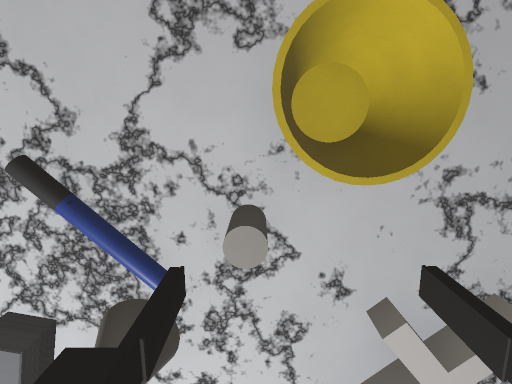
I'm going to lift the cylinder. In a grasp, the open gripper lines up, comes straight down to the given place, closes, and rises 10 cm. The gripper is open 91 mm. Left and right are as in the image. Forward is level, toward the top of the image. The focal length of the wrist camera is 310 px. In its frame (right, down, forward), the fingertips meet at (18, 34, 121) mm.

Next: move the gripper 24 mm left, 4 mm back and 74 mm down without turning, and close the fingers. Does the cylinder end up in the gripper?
Yes.

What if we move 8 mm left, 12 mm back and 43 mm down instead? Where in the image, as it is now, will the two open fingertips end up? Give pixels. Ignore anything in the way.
(190, 263) and (361, 263)

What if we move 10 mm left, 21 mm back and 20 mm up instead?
(143, 365) and (412, 365)
